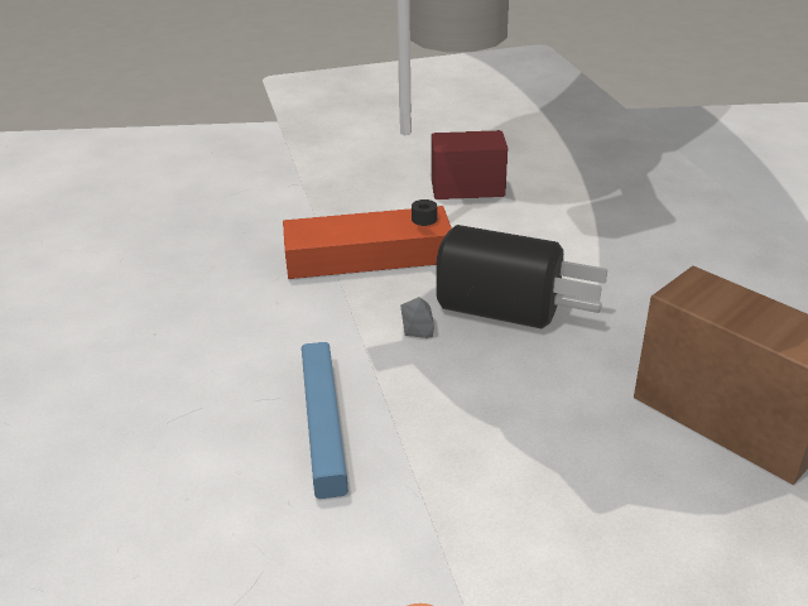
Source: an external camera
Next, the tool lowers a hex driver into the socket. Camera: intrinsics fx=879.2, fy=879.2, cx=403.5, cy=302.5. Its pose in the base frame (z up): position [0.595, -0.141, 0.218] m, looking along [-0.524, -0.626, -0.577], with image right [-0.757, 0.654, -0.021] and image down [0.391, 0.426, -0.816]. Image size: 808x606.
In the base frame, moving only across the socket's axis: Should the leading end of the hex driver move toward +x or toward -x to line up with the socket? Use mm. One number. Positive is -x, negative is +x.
4.4

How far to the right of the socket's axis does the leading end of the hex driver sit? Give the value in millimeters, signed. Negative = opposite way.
-7.7

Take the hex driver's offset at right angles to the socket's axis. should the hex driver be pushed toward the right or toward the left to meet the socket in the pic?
toward the right

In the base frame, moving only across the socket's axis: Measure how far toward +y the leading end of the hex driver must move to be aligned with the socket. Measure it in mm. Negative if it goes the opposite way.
6.7

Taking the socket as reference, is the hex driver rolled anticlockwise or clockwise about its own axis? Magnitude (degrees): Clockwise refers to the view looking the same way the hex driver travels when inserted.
Can't tell exactly from this view: somewhere between 10° clockwise and 40° anticlockwise. I'd look again from closer, or from another side.
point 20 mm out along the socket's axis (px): (423, 165)
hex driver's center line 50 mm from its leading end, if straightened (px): (403, 17)
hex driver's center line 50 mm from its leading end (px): (403, 17)

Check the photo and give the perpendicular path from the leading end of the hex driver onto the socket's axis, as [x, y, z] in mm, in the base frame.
[-4.4, 6.7, 0.0]
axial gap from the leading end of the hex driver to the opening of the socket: 34.4 mm
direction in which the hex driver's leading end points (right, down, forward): [0.02, 0.82, 0.58]
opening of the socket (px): (424, 205)

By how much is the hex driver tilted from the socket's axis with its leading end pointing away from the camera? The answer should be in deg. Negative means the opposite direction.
0

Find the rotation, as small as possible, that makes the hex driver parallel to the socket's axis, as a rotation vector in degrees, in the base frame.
[0, 0, 0]
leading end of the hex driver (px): (405, 133)
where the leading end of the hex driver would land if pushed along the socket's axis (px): (407, 203)

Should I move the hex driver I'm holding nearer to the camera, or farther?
I should move it nearer.

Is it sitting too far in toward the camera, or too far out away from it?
Too far out away from it

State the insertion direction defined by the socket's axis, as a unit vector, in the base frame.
[0.00, 0.00, -1.00]
